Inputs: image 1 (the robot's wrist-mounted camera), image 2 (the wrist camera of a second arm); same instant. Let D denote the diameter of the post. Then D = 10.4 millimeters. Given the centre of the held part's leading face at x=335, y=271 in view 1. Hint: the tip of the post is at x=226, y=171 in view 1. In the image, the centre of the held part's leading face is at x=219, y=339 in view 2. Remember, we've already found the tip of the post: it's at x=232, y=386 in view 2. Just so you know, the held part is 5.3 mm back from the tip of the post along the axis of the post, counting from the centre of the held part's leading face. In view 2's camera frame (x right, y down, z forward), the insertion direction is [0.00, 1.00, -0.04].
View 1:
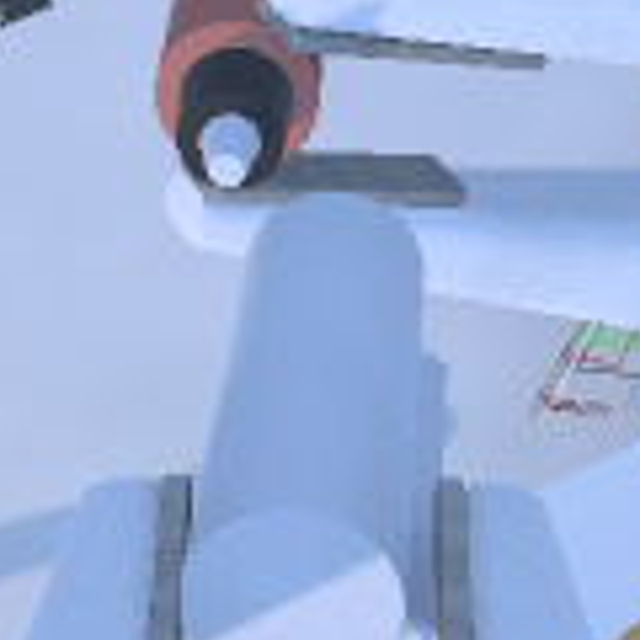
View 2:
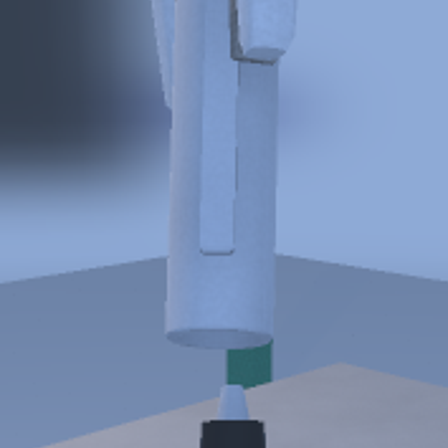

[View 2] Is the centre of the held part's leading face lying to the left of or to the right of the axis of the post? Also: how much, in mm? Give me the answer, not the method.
Left, 1.9 mm

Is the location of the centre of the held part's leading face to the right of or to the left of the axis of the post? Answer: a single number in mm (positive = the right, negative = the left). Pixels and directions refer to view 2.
-1.9

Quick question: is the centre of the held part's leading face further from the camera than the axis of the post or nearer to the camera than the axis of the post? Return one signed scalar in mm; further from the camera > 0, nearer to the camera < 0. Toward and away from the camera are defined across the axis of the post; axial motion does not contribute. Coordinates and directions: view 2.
-11.3

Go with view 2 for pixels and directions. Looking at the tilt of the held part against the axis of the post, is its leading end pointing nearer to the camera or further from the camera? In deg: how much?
Nearer, 3°

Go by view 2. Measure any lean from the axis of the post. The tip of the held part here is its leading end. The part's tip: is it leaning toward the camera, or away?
toward
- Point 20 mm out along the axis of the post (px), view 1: x=208, y=289
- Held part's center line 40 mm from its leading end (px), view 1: x=300, y=531
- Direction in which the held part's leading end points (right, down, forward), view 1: [0.07, -0.52, 0.85]
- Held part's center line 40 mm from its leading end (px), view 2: x=226, y=63
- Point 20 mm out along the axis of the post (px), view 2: x=232, y=253
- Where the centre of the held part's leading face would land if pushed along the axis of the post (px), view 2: x=219, y=377
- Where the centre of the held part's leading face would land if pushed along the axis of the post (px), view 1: x=337, y=241
